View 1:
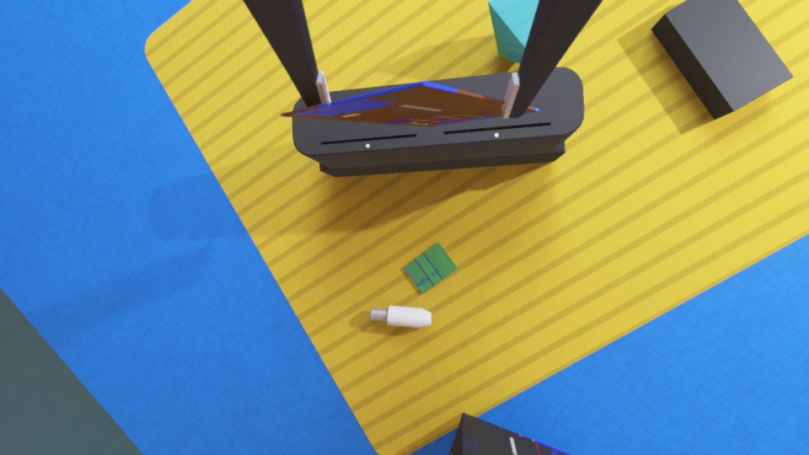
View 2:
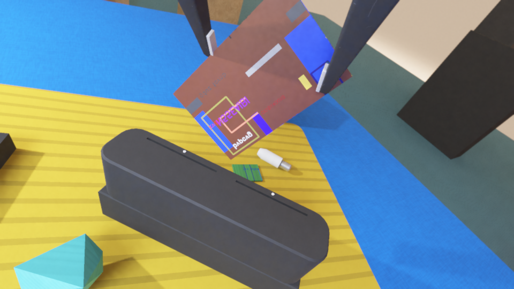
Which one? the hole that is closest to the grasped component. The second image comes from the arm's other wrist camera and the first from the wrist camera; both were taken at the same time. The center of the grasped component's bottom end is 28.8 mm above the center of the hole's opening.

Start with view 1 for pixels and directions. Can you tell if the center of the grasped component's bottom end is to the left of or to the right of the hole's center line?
left

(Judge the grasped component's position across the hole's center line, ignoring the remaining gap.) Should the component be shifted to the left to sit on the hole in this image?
No

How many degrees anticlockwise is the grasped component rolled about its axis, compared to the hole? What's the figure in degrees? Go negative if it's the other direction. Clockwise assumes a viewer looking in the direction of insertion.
-2.9

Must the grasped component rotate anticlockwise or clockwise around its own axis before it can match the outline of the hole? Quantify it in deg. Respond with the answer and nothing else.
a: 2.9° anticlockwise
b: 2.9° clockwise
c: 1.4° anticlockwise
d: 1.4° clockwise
a

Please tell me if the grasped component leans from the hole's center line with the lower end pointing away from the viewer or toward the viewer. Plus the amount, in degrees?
17.9° away

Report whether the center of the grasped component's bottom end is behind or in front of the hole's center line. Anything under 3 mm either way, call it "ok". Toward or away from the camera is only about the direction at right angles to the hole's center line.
in front

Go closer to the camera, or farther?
Farther.

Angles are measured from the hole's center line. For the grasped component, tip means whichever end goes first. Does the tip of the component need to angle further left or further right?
Further left
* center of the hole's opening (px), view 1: [496, 128]
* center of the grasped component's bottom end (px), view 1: [479, 118]
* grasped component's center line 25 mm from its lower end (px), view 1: [451, 115]
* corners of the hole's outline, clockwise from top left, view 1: [445, 131], [549, 122], [549, 125], [445, 134]
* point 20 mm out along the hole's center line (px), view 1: [499, 116]
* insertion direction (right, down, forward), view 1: [0.16, 0.01, 0.99]
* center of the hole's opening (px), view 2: [181, 154]
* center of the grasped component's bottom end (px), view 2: [202, 127]
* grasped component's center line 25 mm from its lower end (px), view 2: [230, 104]
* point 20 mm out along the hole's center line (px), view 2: [184, 133]
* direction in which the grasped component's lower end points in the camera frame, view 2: [-0.74, 0.50, 0.44]
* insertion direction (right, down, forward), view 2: [-0.31, 0.70, 0.64]
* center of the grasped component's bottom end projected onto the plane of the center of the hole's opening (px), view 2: [196, 158]
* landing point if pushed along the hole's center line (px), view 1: [476, 135]

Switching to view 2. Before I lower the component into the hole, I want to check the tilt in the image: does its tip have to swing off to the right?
Yes
